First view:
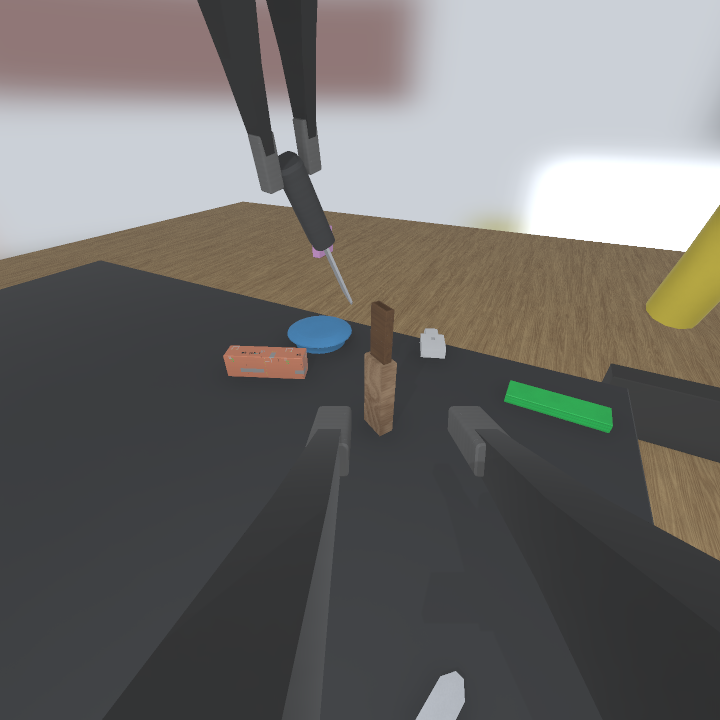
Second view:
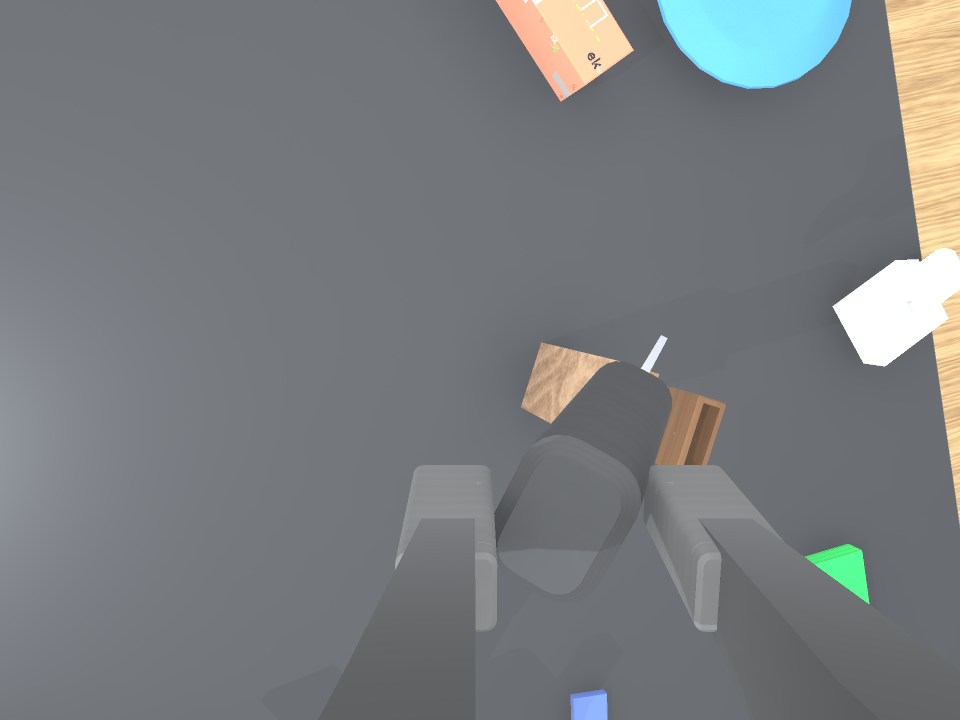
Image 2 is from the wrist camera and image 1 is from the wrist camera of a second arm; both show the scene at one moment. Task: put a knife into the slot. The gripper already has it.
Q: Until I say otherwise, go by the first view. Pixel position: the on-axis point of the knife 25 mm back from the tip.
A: (341, 282)
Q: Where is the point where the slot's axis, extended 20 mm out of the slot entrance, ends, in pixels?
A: (383, 282)
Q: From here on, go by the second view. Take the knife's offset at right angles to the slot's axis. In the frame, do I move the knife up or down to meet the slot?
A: down
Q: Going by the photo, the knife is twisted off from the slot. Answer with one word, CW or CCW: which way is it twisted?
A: CW
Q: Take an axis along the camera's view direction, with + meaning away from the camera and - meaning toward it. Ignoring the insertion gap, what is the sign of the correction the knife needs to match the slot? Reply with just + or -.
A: +
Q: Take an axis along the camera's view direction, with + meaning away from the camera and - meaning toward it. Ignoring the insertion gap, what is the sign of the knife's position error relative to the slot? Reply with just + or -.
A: -
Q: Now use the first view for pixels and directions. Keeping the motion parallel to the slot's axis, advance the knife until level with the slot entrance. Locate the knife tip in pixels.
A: (350, 304)
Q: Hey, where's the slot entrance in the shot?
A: (382, 306)
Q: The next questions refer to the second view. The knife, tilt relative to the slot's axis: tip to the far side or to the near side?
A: Far side
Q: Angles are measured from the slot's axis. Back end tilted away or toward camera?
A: toward
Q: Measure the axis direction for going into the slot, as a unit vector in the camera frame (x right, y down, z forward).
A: [-0.22, -0.09, 0.97]
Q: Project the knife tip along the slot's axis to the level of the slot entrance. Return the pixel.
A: (649, 357)
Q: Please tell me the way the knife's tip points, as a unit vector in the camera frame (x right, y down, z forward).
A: [0.29, -0.16, 0.94]
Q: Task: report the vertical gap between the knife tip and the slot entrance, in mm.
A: 2
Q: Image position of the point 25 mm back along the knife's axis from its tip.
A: (642, 375)
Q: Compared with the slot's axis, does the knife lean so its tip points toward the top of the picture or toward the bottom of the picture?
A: Up
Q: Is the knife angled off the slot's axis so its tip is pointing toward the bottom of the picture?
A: No
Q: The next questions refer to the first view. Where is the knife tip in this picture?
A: (350, 302)
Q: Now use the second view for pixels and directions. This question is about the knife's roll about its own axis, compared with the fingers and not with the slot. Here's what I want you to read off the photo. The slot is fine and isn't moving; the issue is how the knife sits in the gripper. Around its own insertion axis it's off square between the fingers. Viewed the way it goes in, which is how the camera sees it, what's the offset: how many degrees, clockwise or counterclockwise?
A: 26 degrees clockwise
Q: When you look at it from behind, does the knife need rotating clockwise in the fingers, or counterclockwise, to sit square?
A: counterclockwise
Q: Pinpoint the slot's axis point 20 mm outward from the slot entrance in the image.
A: (741, 453)
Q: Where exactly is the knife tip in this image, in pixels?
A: (652, 358)
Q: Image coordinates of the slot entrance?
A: (701, 438)
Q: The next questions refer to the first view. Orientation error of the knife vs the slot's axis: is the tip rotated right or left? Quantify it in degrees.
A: 14° right
